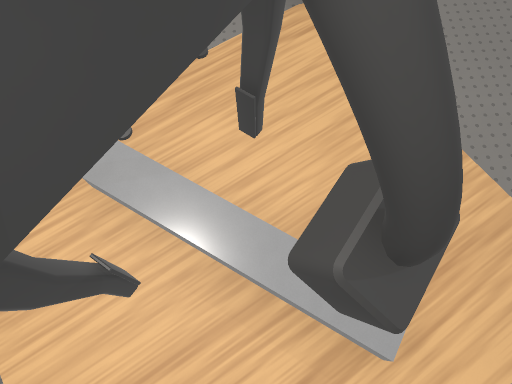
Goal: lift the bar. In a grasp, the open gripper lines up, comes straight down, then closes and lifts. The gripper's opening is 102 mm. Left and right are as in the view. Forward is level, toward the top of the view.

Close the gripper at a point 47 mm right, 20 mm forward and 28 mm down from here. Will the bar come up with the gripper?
No
